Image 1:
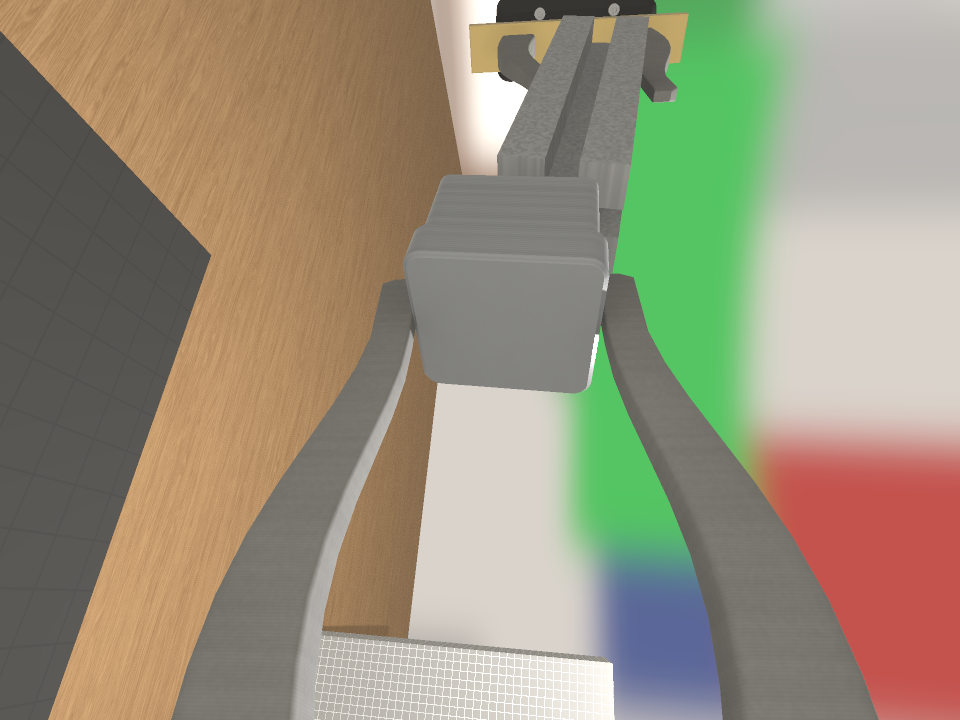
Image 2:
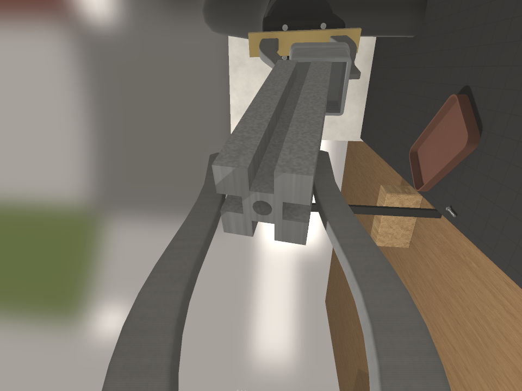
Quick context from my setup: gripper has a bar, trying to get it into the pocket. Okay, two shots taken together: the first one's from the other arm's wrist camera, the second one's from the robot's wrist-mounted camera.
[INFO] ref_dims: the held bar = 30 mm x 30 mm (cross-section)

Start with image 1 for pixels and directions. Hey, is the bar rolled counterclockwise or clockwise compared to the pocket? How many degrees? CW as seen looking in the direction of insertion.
0°
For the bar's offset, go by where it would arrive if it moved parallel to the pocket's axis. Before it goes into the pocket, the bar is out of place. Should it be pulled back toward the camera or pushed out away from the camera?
Pushed out
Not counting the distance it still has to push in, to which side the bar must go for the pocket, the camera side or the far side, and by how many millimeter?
To the far side, 4 mm.
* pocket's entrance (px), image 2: (318, 88)
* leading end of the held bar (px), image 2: (302, 87)
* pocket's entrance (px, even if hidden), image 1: (517, 242)
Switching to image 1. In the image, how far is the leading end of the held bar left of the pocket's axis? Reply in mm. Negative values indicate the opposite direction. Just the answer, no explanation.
-9
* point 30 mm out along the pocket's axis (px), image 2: (319, 109)
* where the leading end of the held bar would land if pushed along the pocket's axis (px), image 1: (557, 233)
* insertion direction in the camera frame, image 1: [-0.14, 0.74, -0.65]
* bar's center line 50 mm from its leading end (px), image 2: (289, 126)
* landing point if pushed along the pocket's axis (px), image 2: (303, 83)
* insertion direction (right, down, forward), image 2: [0.12, -0.65, 0.75]
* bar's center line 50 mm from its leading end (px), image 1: (582, 128)
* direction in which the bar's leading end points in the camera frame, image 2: [0.23, -0.65, 0.73]
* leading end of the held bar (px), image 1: (558, 218)
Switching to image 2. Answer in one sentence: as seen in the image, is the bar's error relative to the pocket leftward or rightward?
Its error is leftward.
